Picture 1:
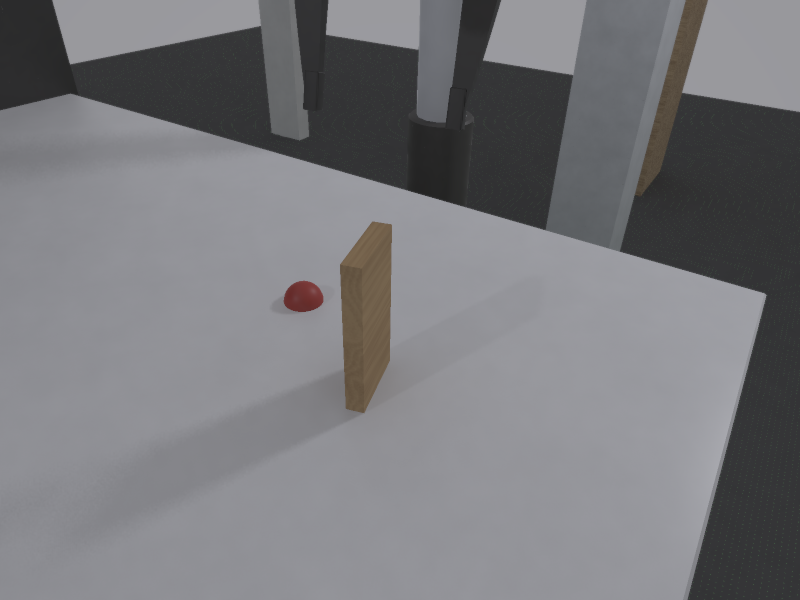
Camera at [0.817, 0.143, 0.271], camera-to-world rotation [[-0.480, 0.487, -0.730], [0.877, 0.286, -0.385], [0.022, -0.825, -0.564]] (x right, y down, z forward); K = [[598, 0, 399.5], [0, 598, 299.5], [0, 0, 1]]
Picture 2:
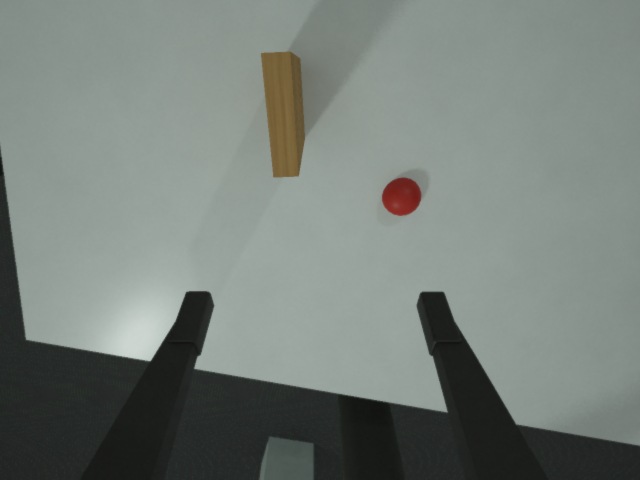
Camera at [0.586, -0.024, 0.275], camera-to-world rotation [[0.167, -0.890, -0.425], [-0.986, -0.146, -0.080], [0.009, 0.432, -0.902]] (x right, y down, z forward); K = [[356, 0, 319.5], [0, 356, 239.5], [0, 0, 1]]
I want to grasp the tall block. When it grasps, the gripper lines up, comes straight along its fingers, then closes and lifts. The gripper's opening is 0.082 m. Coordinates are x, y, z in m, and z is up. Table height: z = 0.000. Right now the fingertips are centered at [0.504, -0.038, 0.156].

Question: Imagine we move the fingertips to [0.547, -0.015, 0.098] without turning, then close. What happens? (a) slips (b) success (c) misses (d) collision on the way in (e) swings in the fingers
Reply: b

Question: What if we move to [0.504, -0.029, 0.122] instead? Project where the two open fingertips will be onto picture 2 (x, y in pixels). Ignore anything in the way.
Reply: [214, 254] and [382, 255]

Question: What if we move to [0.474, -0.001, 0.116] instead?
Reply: [160, 291] and [314, 292]

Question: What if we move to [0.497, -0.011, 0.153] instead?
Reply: [149, 301] and [349, 301]

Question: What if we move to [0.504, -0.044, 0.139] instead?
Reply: [238, 278] and [422, 278]
